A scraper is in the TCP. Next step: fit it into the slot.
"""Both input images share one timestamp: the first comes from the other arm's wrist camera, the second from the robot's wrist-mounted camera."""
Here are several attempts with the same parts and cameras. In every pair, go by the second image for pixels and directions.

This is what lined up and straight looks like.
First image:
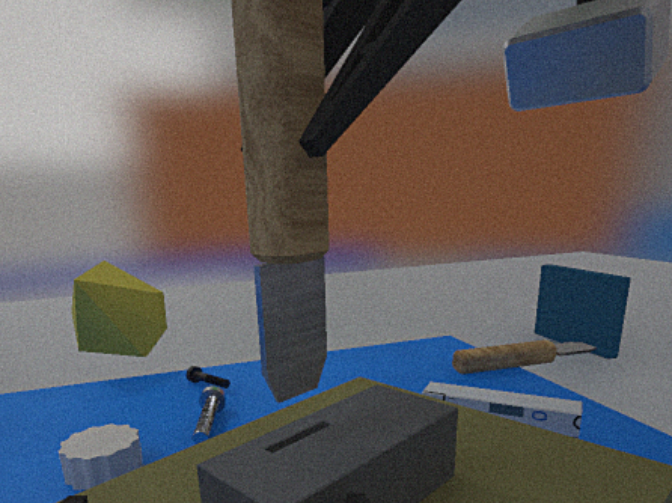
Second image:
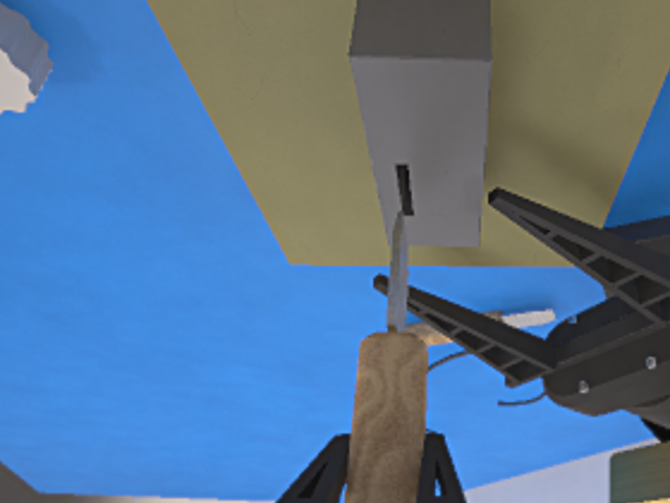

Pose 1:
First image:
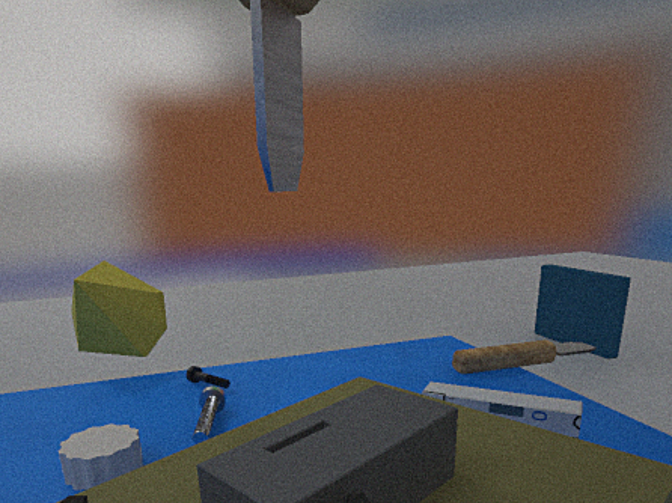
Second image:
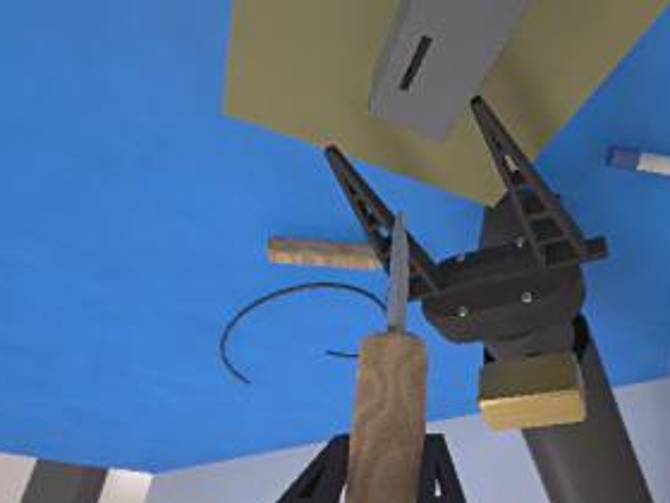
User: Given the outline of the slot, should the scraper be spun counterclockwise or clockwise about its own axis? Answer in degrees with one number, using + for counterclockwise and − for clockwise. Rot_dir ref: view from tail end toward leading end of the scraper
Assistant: -26
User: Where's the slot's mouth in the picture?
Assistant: (415, 65)

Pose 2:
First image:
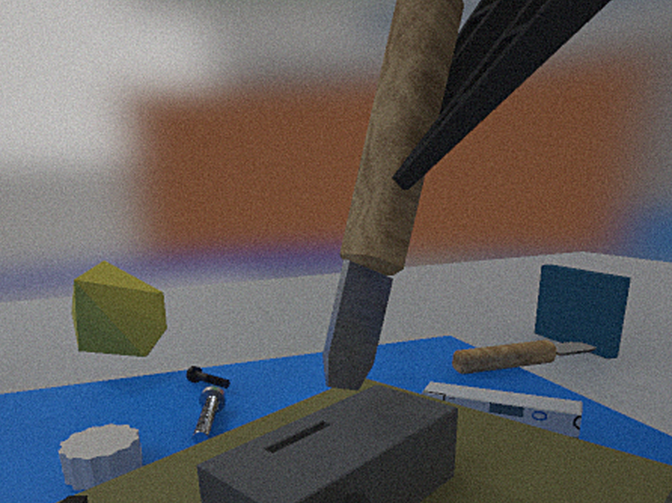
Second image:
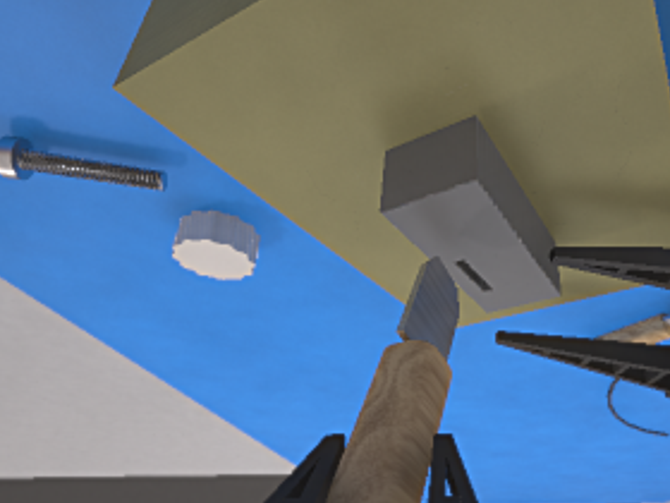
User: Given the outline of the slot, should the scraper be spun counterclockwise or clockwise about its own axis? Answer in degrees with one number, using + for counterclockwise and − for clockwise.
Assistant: 0
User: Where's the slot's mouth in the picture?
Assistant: (474, 277)

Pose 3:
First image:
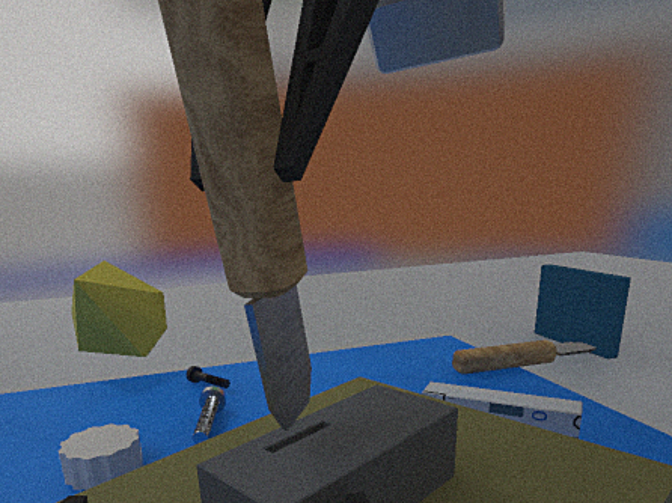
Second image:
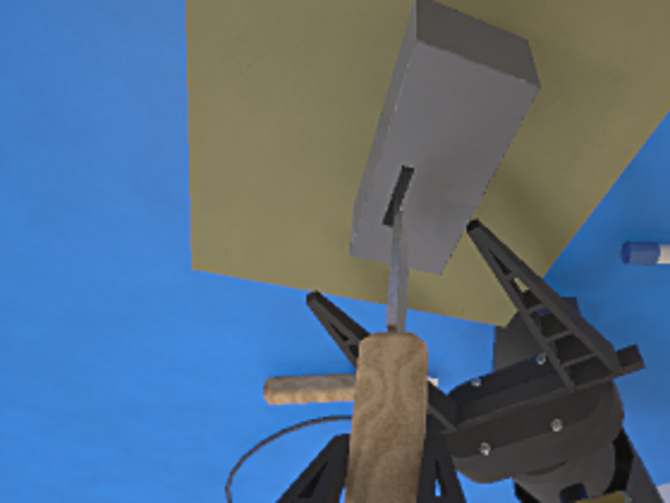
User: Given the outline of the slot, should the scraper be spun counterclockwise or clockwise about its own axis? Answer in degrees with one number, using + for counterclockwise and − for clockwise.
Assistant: -21
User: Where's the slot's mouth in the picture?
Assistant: (397, 198)

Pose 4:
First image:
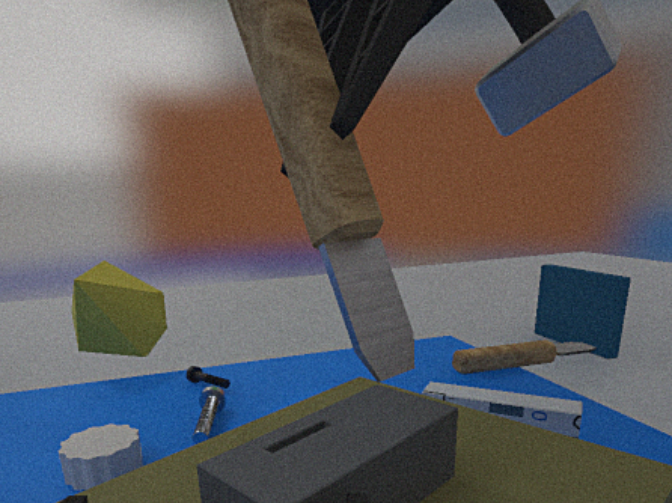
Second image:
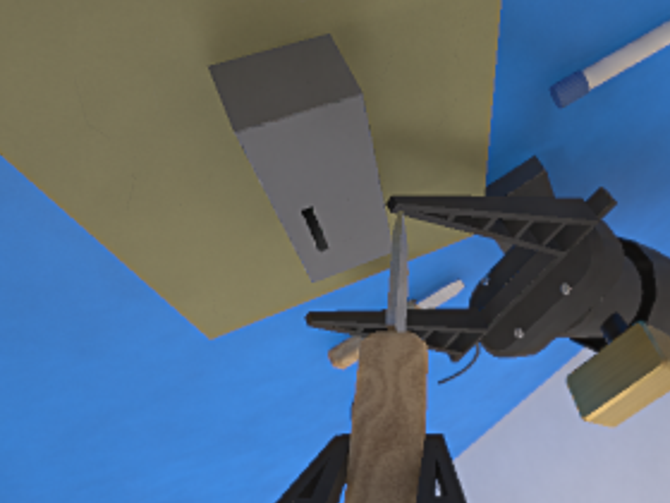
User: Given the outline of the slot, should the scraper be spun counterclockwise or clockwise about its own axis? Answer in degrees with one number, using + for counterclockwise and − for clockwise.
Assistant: 0
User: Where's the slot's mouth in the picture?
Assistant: (316, 231)

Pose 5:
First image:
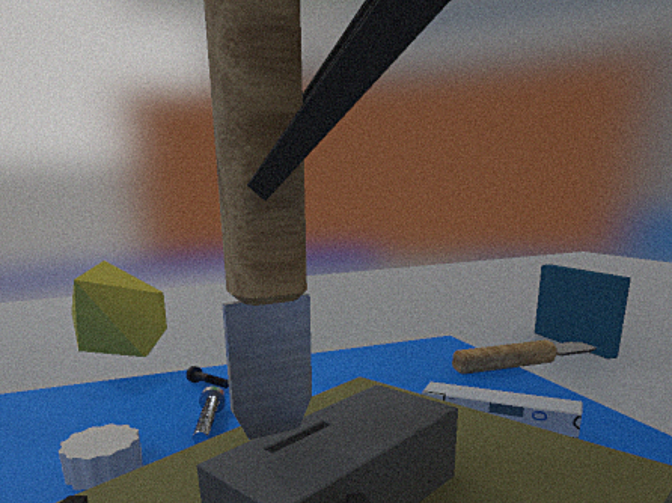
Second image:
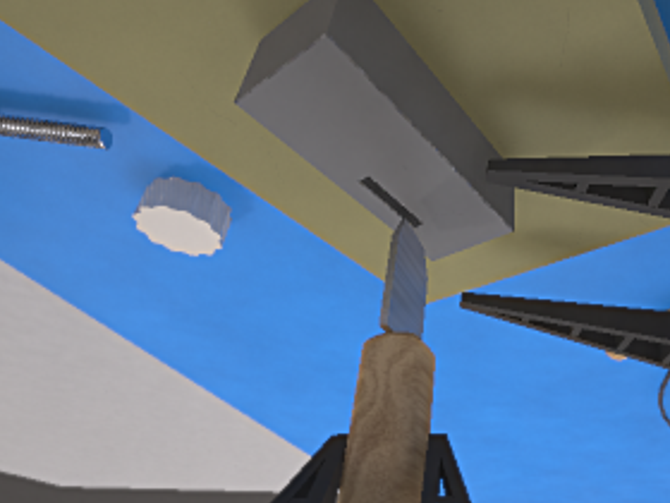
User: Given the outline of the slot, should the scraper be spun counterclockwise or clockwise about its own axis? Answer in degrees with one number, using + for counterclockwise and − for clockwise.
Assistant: 18
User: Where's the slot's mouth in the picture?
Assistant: (393, 204)
